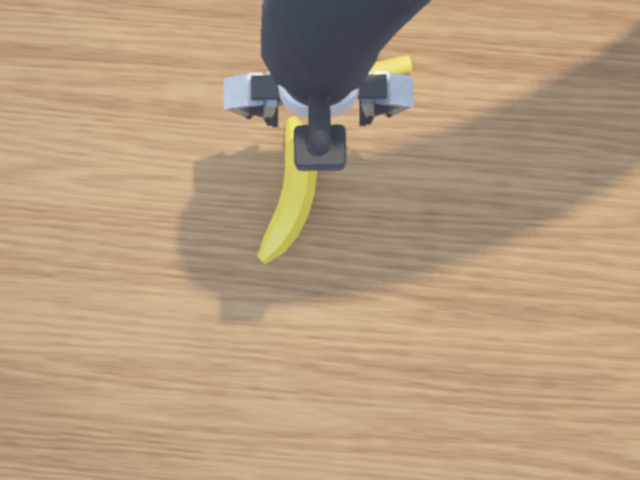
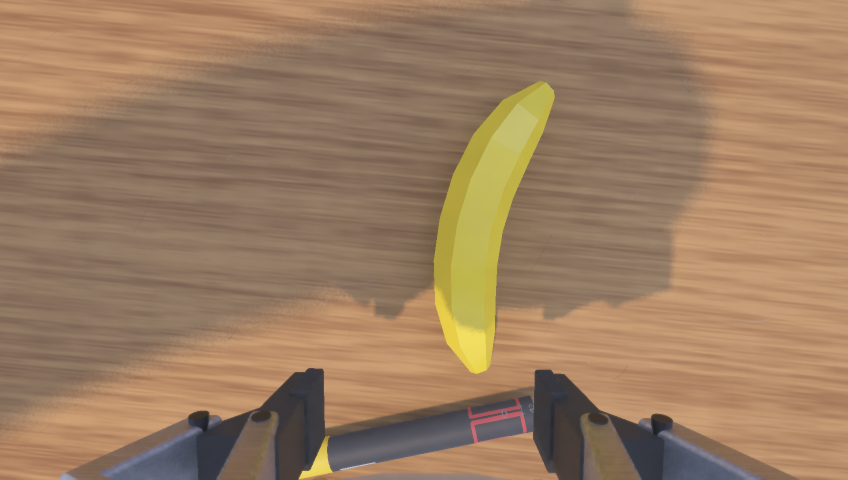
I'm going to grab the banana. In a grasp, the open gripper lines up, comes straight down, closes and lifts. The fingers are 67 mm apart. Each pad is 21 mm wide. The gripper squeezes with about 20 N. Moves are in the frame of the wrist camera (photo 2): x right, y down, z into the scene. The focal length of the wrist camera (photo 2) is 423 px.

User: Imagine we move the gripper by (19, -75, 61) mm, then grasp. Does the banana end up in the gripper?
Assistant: Yes.

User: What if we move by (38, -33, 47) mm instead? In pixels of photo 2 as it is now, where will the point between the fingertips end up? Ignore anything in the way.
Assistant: (516, 285)

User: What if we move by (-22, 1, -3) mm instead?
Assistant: (358, 410)

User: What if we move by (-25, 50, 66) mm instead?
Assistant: (374, 455)

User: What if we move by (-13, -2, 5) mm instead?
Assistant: (390, 393)

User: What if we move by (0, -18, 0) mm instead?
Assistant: (428, 347)

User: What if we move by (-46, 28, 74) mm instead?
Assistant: (333, 403)

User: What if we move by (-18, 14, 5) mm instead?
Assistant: (376, 439)

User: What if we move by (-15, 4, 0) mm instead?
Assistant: (381, 415)
